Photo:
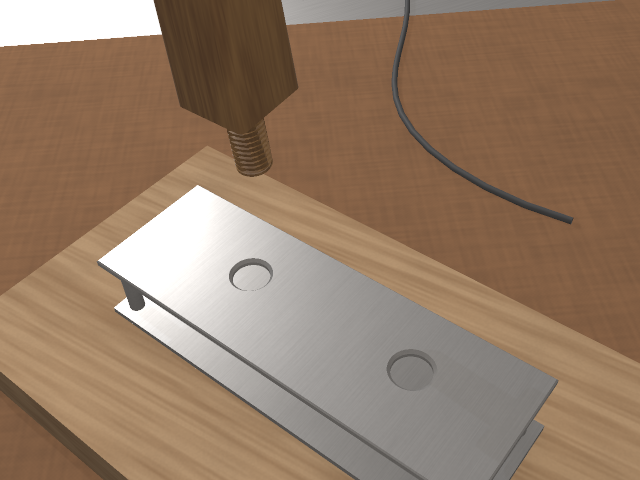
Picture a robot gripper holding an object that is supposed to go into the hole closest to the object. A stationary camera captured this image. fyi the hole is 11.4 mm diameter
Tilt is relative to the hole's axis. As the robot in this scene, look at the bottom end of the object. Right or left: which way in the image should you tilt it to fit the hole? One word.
left
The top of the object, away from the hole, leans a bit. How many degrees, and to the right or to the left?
4° to the left
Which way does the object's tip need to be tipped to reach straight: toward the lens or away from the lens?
Toward the lens, by 3°.
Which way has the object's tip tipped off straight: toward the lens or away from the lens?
Away from the lens, by 3°.
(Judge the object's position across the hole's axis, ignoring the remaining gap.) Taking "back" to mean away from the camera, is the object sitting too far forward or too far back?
too far back
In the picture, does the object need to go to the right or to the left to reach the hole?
It needs to go to the left.
